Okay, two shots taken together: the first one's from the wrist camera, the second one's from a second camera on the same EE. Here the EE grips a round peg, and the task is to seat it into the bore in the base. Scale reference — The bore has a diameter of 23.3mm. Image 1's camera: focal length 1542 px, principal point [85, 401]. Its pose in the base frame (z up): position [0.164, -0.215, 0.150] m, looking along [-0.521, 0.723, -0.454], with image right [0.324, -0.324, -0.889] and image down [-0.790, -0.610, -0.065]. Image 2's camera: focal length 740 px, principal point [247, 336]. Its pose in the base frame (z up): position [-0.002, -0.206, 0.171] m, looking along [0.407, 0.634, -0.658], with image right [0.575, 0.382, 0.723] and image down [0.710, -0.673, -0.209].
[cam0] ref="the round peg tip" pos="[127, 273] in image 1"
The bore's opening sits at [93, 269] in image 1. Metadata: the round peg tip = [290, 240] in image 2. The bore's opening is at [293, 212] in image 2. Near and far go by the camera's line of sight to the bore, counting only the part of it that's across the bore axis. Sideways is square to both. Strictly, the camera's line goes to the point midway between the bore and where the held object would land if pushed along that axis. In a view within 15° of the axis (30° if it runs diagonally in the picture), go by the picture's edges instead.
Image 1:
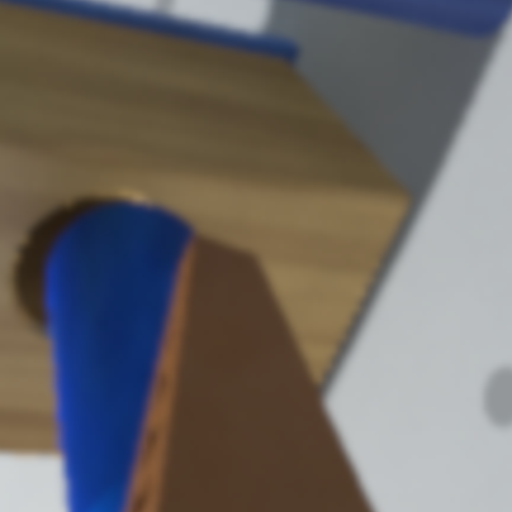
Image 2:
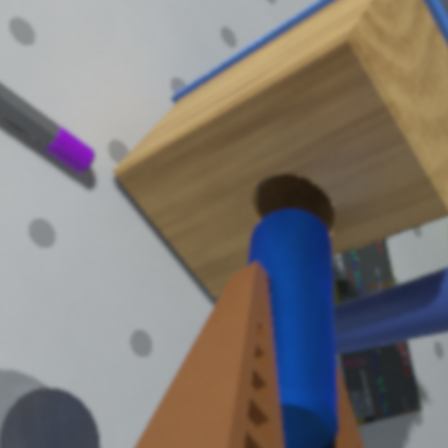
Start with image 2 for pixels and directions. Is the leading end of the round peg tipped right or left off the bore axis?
left
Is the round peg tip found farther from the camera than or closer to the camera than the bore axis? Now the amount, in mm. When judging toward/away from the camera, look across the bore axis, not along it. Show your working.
Image 2: leading end at [290, 240], bore at [293, 212]
Image 1: leading end at [127, 273], bore at [93, 269]
Let g be the gap along the axis, d the offset away from image 2's camera, and s the offset to the right in image 2
s ≈ 3.4 mm
In image 2 it looks 7.1 mm out along the axis: 0.65 g + 0.76 d - 0.01 s = 7.1
In image 1 it looks 3.7 mm across the axis (right is positive): 0.96 d + 0.26 s = 3.7
Solving: g = 7.5 mm, d = 2.9 mm
Answer: farther, 2.9 mm
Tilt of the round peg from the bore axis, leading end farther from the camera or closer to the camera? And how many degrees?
farther, 13°
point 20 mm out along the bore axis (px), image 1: [143, 353]
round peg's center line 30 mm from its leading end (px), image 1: [147, 372]
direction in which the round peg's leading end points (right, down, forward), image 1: [-0.06, -0.47, 0.88]
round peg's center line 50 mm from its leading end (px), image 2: [286, 361]
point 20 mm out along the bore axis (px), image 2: [267, 255]
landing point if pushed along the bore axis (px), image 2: [299, 225]
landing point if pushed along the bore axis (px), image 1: [109, 244]
